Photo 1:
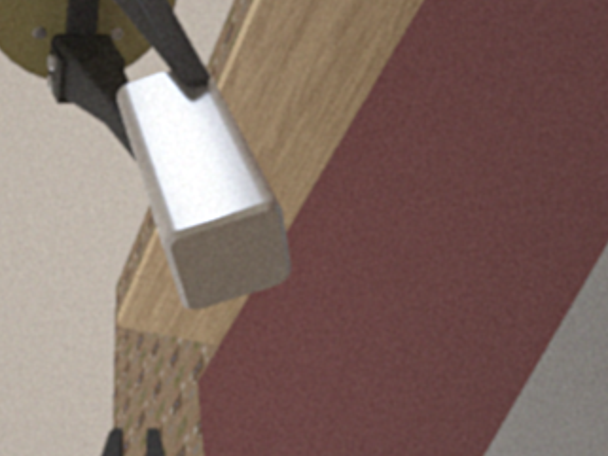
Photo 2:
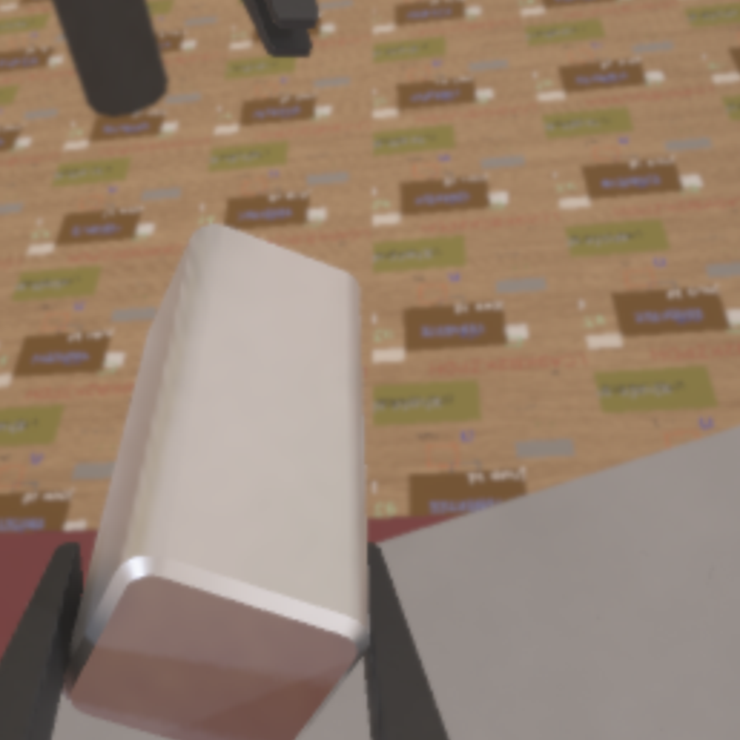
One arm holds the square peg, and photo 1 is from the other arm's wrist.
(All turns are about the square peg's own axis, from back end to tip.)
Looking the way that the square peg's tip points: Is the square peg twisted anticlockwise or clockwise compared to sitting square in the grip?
clockwise
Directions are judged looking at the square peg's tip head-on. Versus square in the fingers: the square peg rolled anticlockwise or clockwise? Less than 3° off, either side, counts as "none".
anticlockwise
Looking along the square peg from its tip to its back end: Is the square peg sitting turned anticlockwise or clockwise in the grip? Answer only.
anticlockwise
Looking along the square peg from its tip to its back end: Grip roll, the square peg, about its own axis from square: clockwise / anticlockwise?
anticlockwise
